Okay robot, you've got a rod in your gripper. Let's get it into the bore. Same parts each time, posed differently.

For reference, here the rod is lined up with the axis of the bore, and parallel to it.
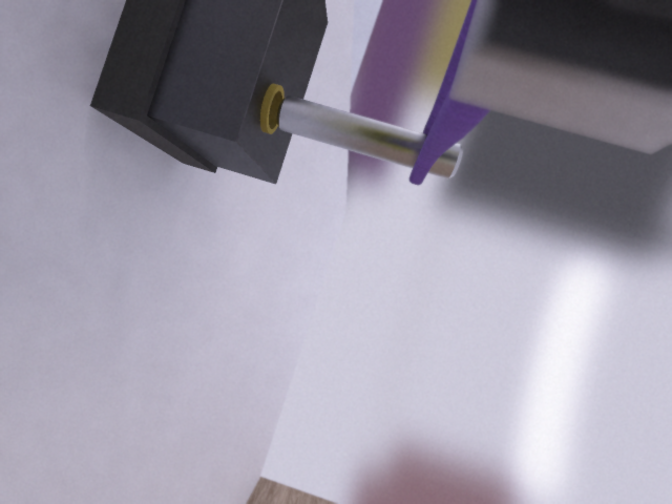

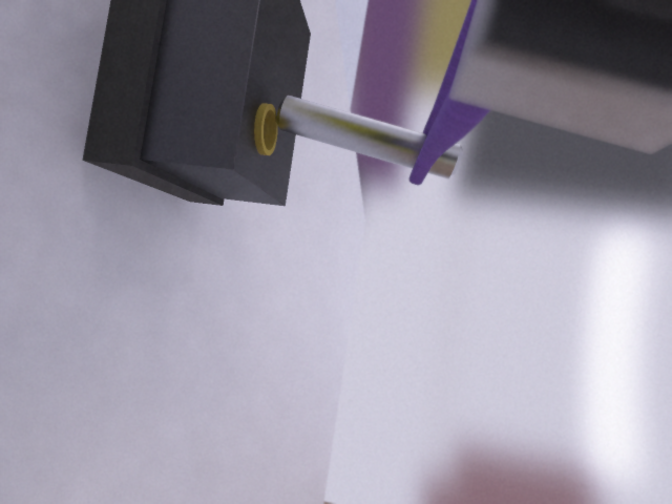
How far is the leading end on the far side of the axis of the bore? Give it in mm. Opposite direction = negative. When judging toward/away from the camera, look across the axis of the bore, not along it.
8.7

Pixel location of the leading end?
[281, 112]

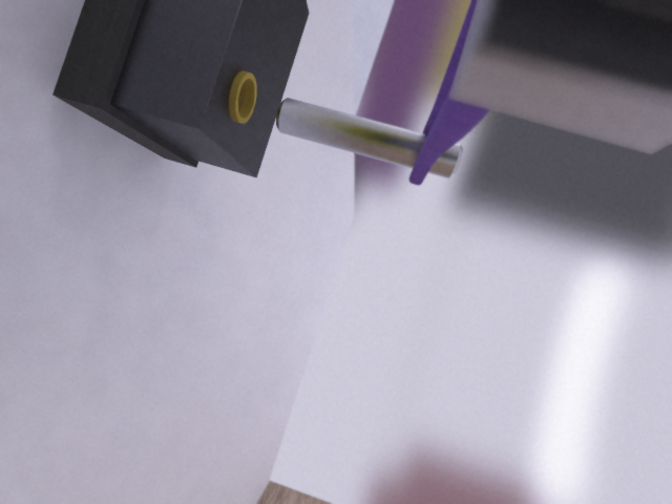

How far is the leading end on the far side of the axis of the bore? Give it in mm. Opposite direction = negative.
4.4

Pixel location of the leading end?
[280, 114]

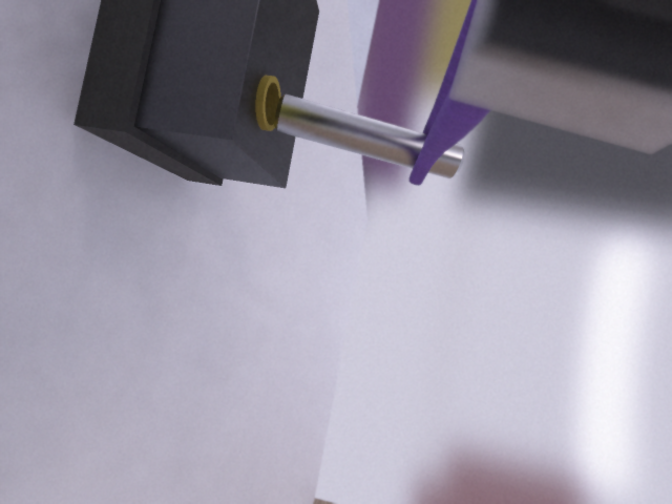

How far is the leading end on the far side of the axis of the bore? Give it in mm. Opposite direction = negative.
1.5

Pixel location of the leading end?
[277, 111]
